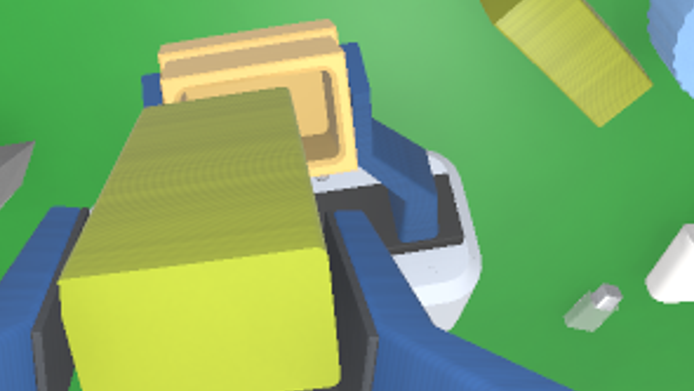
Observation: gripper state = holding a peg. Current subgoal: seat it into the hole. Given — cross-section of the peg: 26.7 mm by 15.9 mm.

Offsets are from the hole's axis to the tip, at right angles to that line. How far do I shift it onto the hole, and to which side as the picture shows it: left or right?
7 mm to the right
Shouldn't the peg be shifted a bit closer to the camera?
Yes
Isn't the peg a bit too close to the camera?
No
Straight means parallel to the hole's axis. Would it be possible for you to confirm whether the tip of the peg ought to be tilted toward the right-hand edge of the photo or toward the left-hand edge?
It ought to be tilted toward the left-hand edge.
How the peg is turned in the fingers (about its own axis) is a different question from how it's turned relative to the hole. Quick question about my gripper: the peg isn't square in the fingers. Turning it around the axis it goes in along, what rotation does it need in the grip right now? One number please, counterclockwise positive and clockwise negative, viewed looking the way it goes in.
-10.1°
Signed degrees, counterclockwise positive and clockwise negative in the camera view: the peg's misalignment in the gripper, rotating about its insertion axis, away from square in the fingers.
10.1°
